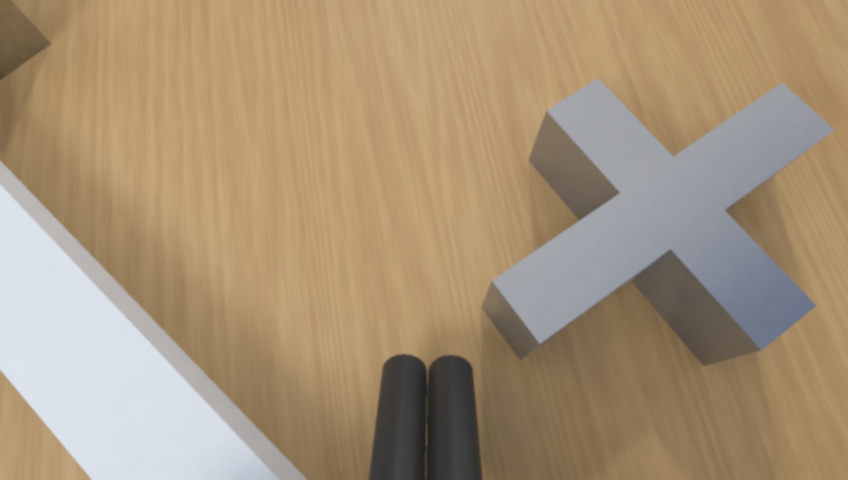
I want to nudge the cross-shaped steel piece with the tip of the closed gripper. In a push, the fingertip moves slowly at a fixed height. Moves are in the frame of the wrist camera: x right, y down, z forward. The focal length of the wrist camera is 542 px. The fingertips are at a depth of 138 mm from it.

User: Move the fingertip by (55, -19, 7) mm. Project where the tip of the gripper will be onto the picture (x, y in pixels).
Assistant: (633, 299)

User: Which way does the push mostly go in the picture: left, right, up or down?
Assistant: right

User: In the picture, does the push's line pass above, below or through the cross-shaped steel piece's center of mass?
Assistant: Below it

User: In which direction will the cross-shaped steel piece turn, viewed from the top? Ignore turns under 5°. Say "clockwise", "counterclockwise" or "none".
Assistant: counterclockwise
